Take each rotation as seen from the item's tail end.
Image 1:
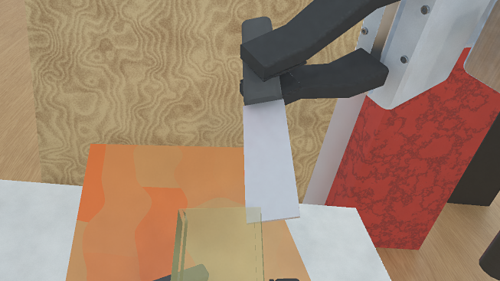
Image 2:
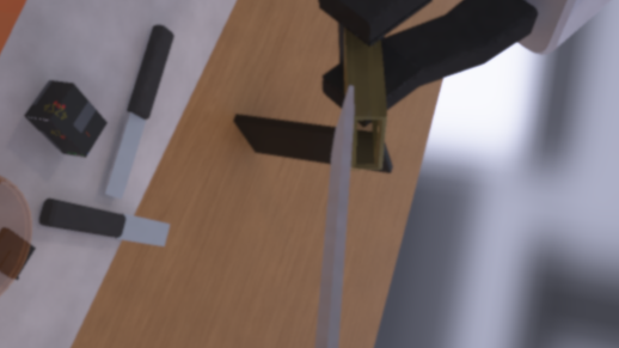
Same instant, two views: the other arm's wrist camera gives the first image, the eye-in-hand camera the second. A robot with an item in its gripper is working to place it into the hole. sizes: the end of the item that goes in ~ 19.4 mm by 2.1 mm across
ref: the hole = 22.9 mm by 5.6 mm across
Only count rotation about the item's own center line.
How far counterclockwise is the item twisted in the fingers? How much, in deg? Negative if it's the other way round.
-13
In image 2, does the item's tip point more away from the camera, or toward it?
away
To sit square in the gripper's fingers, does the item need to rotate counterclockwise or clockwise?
counterclockwise
